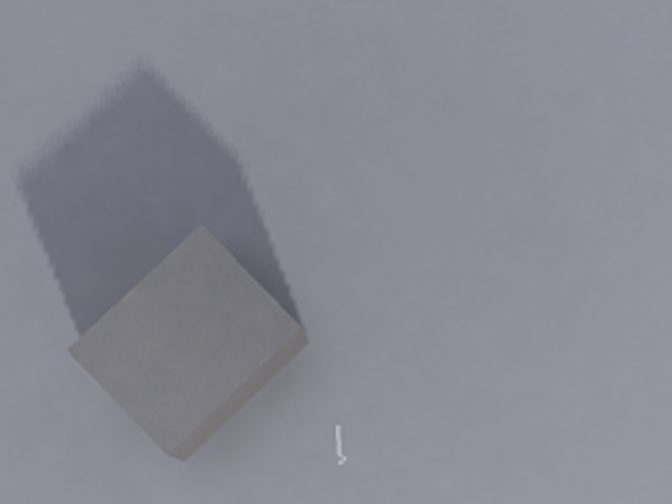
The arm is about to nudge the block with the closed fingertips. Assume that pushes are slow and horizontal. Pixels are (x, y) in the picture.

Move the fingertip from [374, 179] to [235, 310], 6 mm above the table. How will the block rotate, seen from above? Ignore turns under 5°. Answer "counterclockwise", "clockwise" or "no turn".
no turn
